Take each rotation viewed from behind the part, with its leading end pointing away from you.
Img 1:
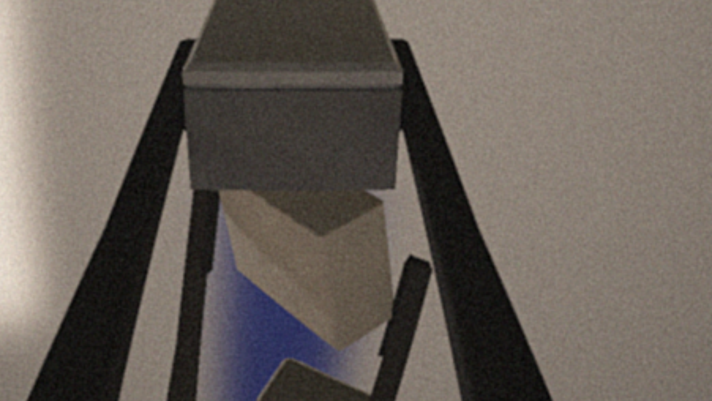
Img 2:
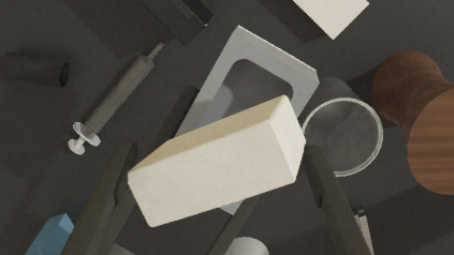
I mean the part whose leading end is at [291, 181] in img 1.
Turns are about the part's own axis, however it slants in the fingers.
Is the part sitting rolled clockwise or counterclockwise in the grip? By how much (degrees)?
25° counterclockwise
